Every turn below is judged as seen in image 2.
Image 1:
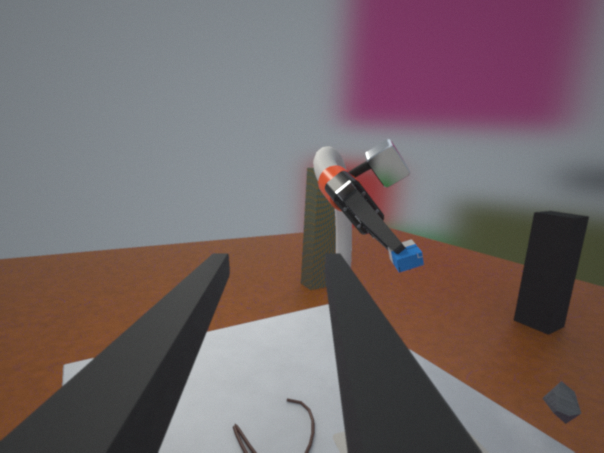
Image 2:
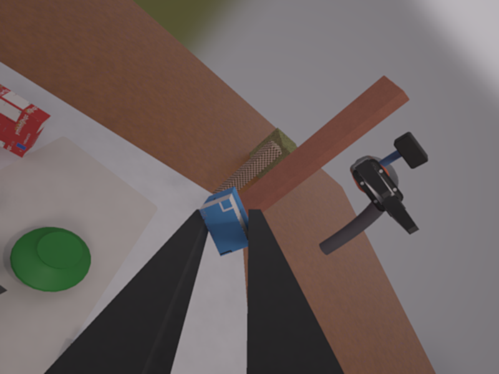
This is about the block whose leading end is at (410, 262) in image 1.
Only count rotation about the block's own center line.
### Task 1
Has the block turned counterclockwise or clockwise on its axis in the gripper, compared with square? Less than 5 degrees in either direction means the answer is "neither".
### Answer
counterclockwise

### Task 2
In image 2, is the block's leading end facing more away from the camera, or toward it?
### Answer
away

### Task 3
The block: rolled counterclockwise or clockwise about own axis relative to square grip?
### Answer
counterclockwise
